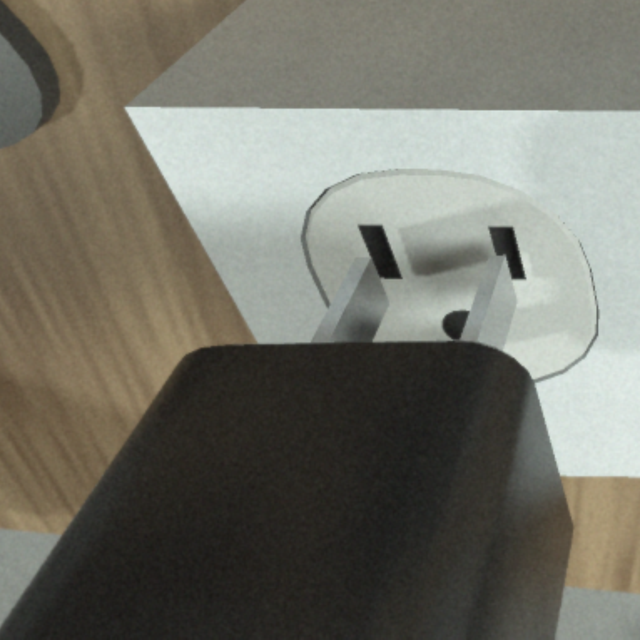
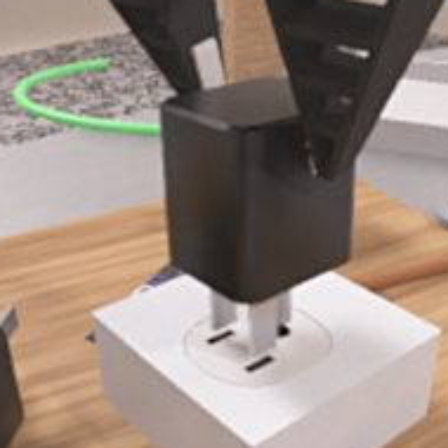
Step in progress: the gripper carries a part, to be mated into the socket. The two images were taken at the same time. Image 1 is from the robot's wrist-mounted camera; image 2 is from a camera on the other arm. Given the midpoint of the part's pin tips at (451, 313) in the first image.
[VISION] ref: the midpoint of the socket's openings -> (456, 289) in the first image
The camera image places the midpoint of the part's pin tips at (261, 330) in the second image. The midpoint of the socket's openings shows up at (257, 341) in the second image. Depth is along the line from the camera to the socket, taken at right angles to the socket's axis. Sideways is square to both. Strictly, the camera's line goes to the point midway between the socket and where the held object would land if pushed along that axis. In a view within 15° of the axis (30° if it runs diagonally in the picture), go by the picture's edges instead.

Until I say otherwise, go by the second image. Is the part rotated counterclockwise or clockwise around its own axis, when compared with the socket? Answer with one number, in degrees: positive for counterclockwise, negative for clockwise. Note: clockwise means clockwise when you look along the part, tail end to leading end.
0
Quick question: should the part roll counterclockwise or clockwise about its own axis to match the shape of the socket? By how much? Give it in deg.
0 deg
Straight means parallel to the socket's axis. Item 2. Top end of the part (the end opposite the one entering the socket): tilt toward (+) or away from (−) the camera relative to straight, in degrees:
-2°
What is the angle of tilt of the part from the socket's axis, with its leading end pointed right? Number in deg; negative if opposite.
1
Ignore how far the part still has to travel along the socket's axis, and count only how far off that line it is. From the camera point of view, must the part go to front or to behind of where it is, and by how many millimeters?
To front, 1 mm
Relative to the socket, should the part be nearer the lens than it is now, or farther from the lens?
Nearer
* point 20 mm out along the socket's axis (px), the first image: (383, 458)
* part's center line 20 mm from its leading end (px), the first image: (385, 490)
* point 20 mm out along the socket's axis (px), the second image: (258, 259)
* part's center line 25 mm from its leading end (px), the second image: (260, 223)
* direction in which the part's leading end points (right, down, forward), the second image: [0.00, 0.89, 0.45]
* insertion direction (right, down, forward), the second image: [-0.02, 0.88, 0.47]
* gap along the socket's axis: 2 mm
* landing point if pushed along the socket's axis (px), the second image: (261, 339)
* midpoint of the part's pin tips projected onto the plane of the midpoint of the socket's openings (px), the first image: (458, 297)
